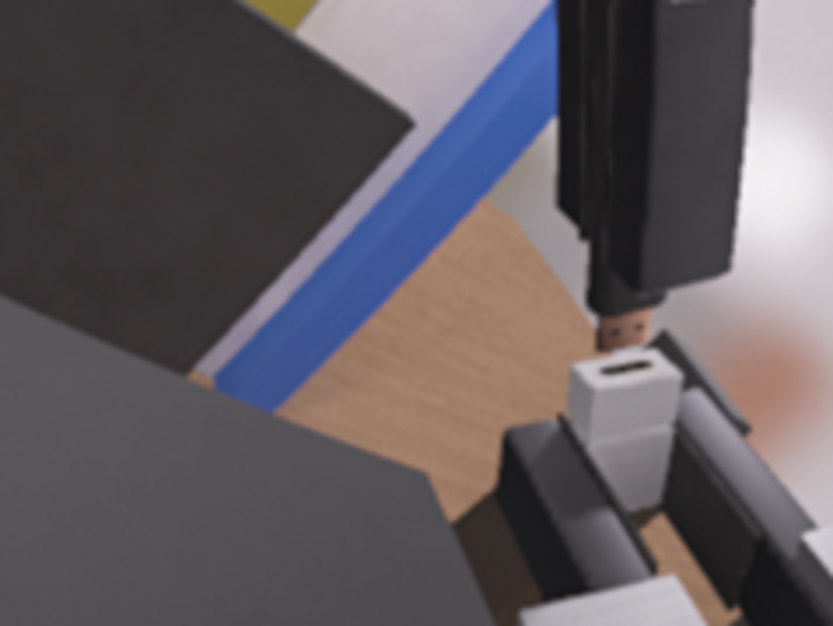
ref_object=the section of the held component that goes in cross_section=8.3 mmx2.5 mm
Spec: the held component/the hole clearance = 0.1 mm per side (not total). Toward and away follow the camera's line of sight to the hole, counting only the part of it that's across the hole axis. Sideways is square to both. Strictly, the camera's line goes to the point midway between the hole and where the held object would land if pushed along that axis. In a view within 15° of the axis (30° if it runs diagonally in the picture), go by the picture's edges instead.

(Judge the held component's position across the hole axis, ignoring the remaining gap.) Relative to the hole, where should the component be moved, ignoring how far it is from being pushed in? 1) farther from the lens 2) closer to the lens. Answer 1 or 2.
1
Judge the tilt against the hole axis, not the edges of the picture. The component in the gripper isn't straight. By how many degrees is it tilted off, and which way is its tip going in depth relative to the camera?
7°, tip away from the camera
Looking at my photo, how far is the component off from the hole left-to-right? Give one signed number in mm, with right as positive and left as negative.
-1 mm
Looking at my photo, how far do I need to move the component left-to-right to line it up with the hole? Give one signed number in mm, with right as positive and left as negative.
+1 mm
